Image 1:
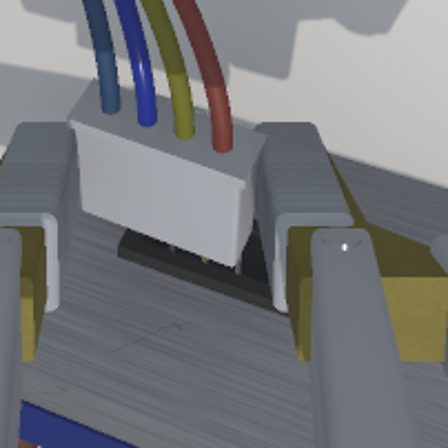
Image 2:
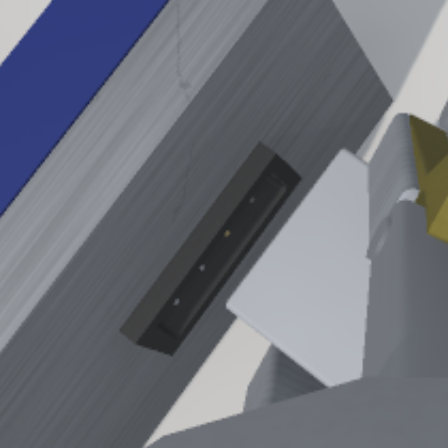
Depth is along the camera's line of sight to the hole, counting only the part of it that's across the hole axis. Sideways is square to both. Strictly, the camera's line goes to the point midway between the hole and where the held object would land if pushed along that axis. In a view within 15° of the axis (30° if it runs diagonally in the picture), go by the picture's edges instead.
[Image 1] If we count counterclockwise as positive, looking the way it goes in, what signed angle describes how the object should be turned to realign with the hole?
2°
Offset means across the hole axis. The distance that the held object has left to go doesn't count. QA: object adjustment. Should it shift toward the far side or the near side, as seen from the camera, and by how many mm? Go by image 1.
Far side, 1.0 mm
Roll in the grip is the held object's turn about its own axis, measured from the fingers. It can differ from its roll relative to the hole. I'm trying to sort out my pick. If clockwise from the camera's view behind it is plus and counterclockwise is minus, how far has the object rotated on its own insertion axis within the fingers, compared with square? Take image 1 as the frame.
24°
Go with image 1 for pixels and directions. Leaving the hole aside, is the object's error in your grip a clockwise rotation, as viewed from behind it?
Yes
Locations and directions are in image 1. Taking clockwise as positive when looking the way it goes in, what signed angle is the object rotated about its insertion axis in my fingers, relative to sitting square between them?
24°
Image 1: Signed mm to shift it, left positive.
-9.4 mm
